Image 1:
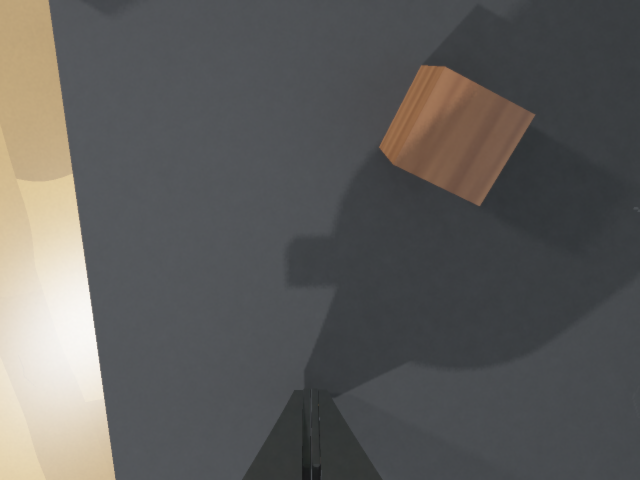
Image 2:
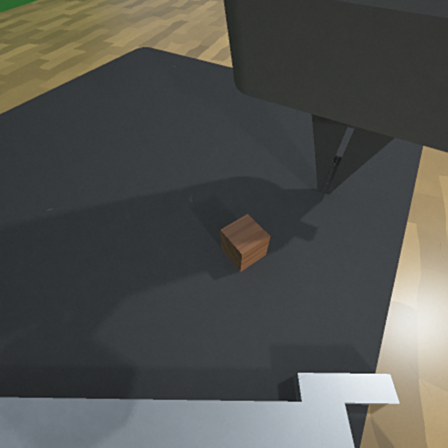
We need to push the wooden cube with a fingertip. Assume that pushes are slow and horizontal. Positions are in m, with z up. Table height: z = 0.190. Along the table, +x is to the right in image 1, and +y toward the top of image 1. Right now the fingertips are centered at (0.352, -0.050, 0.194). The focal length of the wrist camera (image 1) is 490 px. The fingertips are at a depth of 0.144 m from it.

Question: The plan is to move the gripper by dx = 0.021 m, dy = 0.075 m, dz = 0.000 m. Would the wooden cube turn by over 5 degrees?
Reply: Yes.

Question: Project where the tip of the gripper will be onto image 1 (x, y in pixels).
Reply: (396, 144)

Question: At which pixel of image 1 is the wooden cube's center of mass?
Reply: (449, 132)
